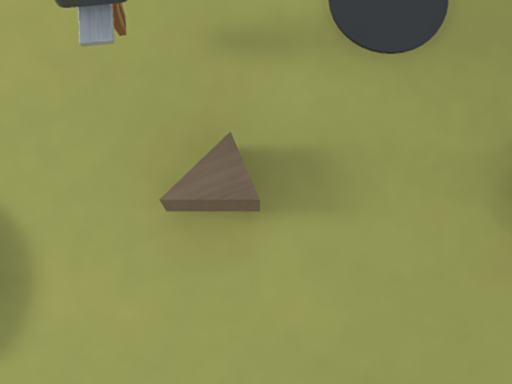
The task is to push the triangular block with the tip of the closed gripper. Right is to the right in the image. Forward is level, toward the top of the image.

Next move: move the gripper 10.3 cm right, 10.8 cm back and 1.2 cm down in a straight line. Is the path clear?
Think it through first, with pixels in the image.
Path of the gripper's tip: (122, 26) to (253, 162)
Height above the table: 3.9 cm to 2.6 cm
After 11.3 cm, a finger hits the triangular block at (225, 136).
Answer: No.
